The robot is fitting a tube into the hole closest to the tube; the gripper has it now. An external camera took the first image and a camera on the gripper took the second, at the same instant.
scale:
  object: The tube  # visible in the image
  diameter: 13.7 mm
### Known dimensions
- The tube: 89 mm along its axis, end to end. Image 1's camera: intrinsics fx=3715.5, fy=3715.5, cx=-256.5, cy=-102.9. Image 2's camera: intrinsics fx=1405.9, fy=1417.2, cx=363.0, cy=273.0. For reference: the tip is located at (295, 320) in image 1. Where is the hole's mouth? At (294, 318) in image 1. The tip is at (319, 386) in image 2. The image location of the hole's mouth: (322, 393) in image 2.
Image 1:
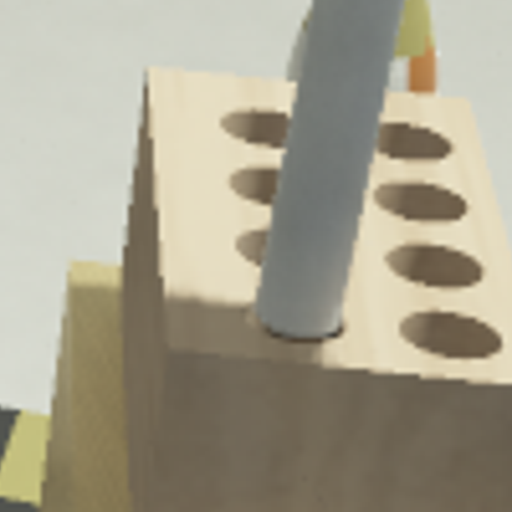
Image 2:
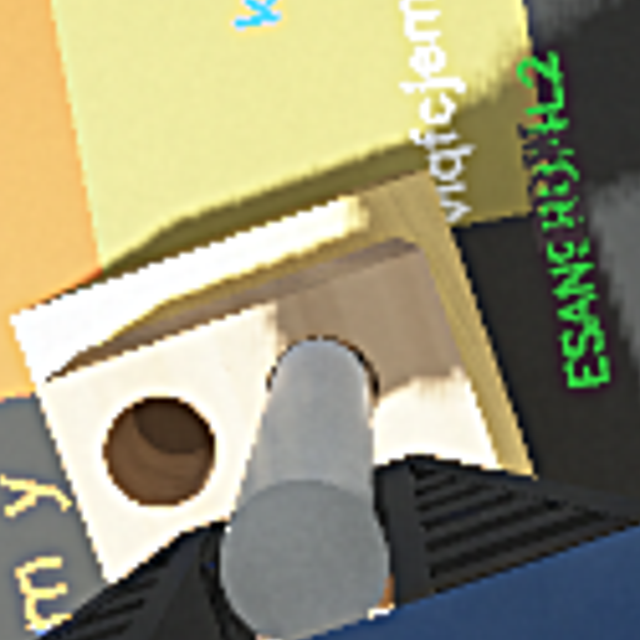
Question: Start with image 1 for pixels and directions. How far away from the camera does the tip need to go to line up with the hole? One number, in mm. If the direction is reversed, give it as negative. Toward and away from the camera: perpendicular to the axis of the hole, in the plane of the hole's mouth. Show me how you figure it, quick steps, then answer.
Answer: Tip at (295, 320), hole at (294, 318)
Gap along the axis ≈ 0.4 mm
Pushed straight in, it lands at (295, 322)
Its miss has a component of 3.5 px nearer to the camera
Scale that way ≈ 2.82 px/mm
Offset = 3.5 / 2.82 = 1.2 mm
=> 1.2
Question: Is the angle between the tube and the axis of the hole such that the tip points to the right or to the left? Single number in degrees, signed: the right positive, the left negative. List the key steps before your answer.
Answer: Tip at (295, 320)
50 mm back along its center line: (353, 29)
If it were straight, that would be at (338, 27)
The difference has a component of 14.5 px to the right
At about 6.66 px/mm, that's 14.5 / 6.66 = 2.2 mm
Its back end leans asin(2.2 / 50) = 3° that way, so its tip points to the left
=> -3
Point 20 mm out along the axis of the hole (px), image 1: (311, 204)
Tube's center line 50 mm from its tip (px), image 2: (312, 460)
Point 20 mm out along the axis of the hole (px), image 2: (327, 416)
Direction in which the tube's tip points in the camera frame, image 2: [-0.02, -0.08, 1.00]
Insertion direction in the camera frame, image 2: [-0.06, -0.06, 1.00]
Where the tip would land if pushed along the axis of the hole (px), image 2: (319, 385)
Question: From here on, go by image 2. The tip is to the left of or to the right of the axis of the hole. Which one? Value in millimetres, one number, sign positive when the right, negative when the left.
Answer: -0.5
